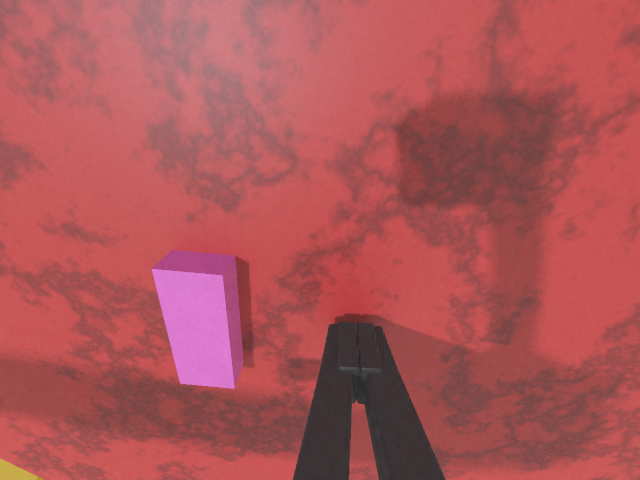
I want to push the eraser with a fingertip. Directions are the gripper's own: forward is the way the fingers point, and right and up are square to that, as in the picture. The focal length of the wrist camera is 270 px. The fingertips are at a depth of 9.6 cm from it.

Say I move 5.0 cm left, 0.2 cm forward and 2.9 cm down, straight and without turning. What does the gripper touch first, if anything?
The eraser
